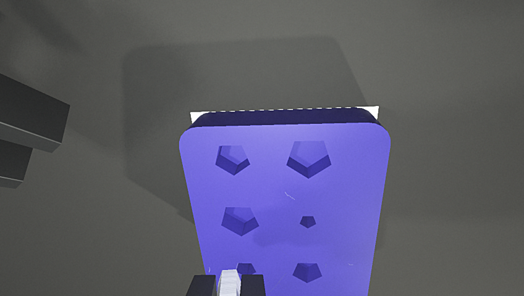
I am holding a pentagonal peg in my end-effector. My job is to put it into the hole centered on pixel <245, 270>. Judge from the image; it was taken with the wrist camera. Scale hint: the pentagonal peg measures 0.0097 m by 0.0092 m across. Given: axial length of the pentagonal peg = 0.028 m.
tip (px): (229, 279)
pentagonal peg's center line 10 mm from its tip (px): (228, 293)
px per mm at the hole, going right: 1.8
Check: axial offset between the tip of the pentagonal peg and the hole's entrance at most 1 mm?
no
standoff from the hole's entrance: 24.5 mm
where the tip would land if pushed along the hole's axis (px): (239, 237)
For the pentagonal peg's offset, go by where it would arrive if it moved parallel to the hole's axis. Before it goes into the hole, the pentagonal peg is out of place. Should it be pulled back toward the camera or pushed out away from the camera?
Pushed out
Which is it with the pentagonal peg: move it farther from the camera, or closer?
Move it farther from the camera, 22.5 mm.
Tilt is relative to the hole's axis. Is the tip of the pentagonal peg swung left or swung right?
It's swung left.
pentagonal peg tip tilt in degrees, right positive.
-6.1
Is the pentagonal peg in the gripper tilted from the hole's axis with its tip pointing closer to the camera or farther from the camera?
farther
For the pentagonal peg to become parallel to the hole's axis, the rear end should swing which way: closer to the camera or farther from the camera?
farther
